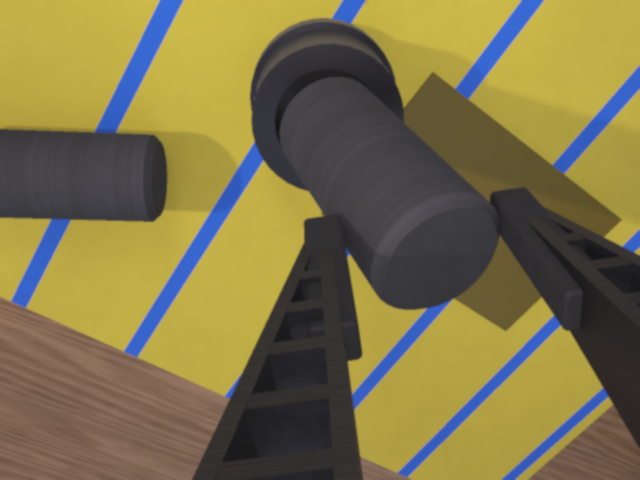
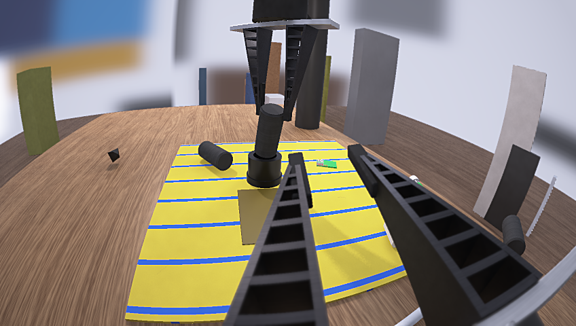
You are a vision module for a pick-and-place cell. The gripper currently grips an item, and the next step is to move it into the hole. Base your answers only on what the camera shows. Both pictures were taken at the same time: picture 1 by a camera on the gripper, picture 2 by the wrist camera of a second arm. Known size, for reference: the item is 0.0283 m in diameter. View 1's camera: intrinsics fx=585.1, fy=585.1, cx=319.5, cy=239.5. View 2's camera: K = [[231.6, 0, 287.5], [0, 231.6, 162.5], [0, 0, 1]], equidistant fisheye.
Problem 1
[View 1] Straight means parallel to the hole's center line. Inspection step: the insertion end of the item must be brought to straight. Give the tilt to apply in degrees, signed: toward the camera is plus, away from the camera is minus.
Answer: -13°
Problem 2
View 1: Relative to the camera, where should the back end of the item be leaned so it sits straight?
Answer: Toward the camera
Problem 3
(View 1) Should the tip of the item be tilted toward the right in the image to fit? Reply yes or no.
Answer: yes
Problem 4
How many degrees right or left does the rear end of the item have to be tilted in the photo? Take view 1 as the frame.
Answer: 16° left.
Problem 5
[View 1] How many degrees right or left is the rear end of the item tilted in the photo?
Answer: 16° right.
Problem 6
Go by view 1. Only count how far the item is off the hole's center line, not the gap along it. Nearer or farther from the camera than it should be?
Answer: nearer
